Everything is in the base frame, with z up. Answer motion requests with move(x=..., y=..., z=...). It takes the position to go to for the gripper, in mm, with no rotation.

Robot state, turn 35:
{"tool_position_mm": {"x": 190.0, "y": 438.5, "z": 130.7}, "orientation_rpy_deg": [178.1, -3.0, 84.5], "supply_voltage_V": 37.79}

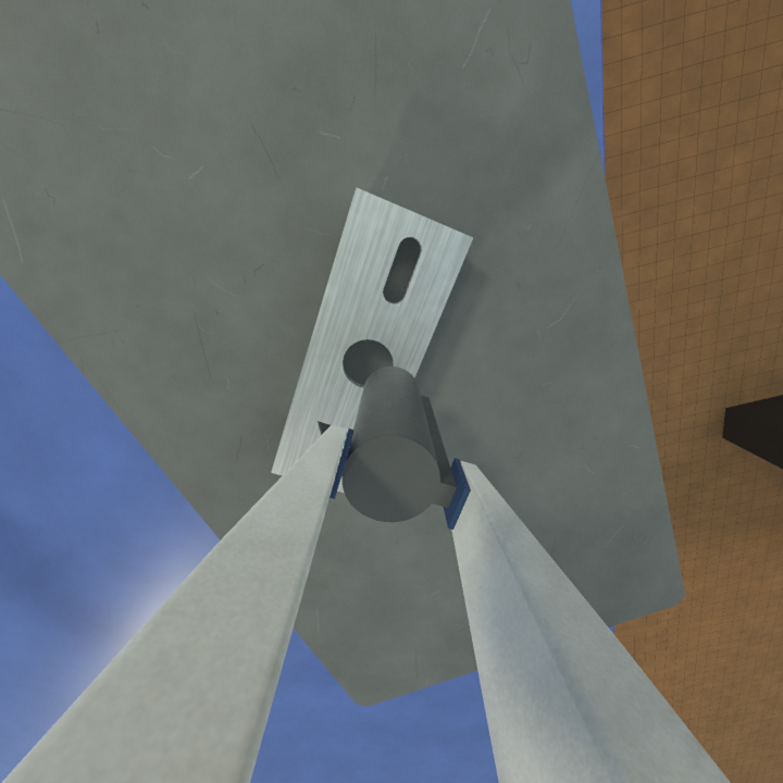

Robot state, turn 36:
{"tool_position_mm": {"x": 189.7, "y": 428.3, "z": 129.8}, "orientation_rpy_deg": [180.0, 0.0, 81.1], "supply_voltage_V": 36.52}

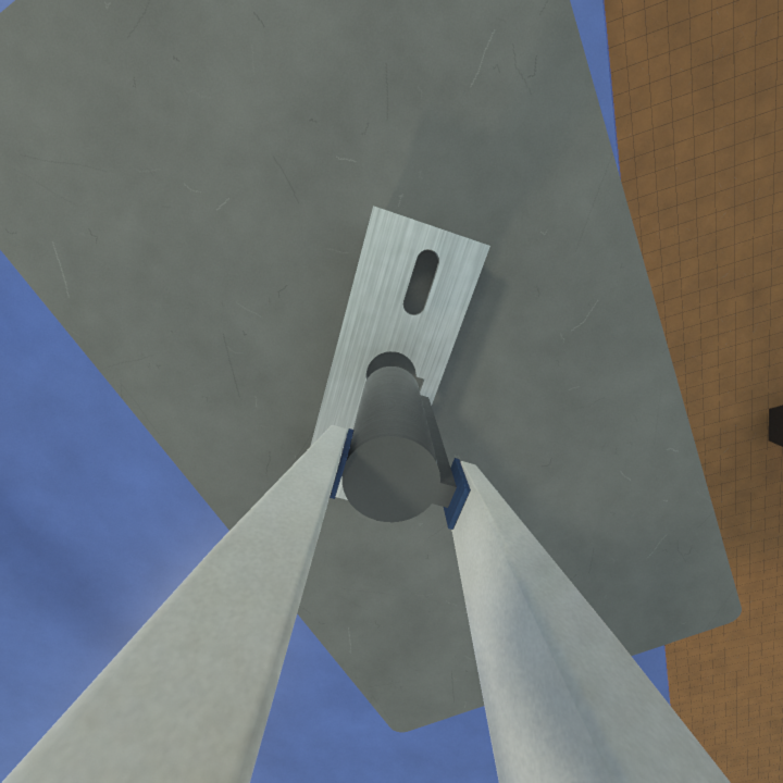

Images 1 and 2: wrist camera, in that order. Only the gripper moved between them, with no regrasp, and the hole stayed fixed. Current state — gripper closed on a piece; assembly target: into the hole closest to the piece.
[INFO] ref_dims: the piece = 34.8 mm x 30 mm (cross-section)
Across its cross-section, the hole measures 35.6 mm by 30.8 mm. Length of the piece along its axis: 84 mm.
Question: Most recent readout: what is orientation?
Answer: [180.0, 0.0, 81.1]

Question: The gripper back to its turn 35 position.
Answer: move(x=190.0, y=438.5, z=130.7)

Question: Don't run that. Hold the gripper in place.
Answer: move(x=189.7, y=428.3, z=129.8)
